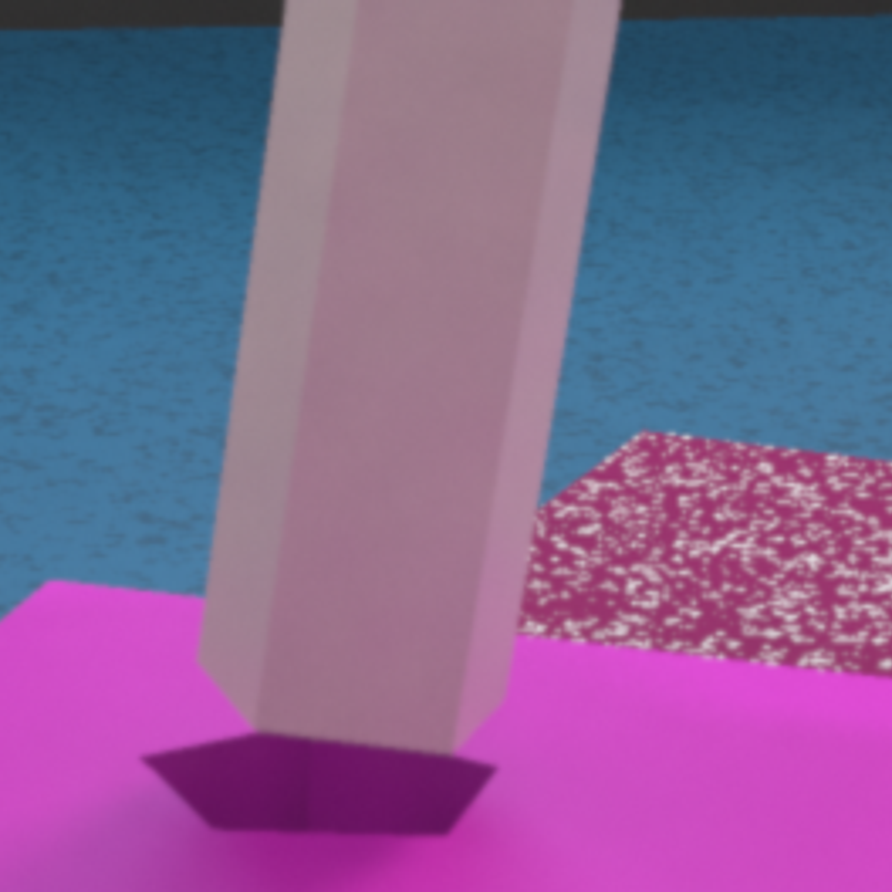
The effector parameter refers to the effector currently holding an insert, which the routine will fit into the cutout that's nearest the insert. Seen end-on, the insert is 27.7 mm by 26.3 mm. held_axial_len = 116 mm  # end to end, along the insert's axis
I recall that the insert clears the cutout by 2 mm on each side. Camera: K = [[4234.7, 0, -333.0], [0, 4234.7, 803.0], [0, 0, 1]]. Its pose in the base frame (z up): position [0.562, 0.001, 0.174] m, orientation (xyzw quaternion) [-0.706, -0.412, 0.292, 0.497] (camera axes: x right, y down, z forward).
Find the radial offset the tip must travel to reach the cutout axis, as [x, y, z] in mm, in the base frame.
[-0.7, -2.3, 0.0]
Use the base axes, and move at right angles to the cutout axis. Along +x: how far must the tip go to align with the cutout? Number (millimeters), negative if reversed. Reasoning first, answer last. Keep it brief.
Move right ≈ -2.2 mm, along [0.63, 0.78, 0.00]
Move to the far side ≈ -0.9 mm, along [-0.78, 0.63, 0.00]
x: -2.2 × 0.63 + -0.9 × -0.78 = -0.7 mm
Answer: -0.7
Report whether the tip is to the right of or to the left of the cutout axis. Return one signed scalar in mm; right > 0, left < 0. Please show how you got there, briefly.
Tip at (351, 696), cutout at (321, 780)
Gap along the axis ≈ 7.7 mm
Pushed straight in, it lands at (346, 778)
Its miss has a component of 25.2 px right
Scale that way ≈ 11.3 px/mm
Offset = 25.2 / 11.3 = 2.2 mm
Answer: +2.2
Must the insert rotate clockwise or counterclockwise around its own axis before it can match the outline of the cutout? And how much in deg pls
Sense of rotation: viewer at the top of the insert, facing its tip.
Counterclockwise, 2°
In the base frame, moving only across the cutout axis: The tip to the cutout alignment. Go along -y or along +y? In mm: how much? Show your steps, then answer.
Move right ≈ -2.2 mm, along [0.63, 0.78, 0.00]
Move to the far side ≈ -0.9 mm, along [-0.78, 0.63, 0.00]
y: -2.2 × 0.78 + -0.9 × 0.63 = -2.3 mm
Answer: -y, 2.3 mm
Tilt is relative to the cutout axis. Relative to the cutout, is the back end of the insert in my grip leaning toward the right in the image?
Yes
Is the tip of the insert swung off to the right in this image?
No.
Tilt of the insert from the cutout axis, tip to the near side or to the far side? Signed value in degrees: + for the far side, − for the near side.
+1
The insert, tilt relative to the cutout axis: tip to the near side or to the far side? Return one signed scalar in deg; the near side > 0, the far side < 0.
-1
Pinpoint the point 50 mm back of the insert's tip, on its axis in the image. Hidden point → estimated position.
(434, 144)
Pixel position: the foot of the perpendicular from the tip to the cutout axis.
(325, 698)
